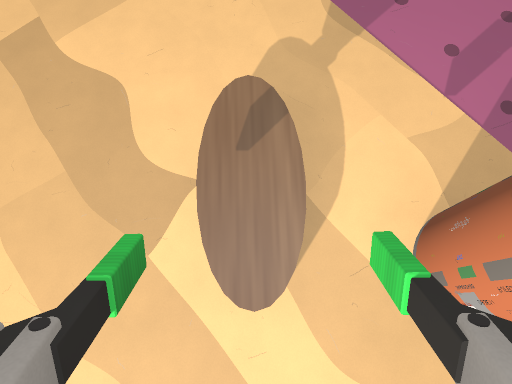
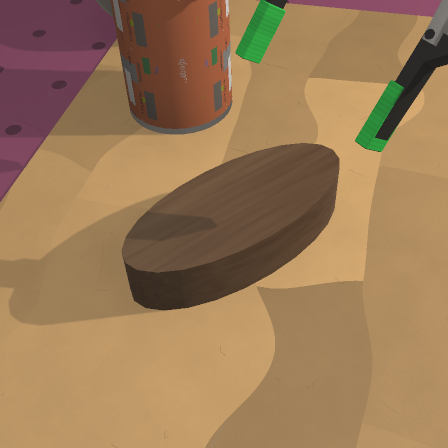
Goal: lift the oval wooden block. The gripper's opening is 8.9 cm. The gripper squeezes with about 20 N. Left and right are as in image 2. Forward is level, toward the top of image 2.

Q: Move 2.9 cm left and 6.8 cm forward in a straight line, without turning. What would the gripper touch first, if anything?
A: The can
